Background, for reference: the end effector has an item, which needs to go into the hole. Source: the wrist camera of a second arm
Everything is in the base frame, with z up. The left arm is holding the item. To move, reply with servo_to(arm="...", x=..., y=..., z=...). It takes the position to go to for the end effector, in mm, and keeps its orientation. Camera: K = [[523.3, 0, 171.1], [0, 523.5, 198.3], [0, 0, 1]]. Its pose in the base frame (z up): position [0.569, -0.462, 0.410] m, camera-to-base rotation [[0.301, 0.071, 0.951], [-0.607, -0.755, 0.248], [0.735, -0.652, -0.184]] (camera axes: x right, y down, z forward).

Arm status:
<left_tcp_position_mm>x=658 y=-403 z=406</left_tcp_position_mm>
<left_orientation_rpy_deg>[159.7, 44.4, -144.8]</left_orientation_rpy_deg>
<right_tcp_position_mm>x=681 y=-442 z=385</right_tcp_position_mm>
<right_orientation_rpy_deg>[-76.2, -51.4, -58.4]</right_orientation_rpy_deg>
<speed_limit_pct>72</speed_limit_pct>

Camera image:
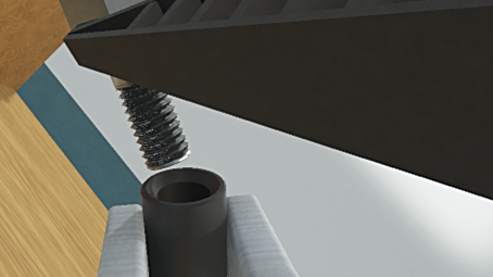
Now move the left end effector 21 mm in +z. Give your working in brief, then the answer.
Now at x=658 y=-403 z=406
Move by x=0 y=0 z=21
x: 658 + 0 = 658
y: -403 + 0 = -403
z: 406 + 21 = 427
Final answer: servo_to(arm="left", x=658, y=-403, z=427)
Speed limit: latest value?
72%
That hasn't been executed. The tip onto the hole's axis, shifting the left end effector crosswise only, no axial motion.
servo_to(arm="left", x=655, y=-407, z=407)
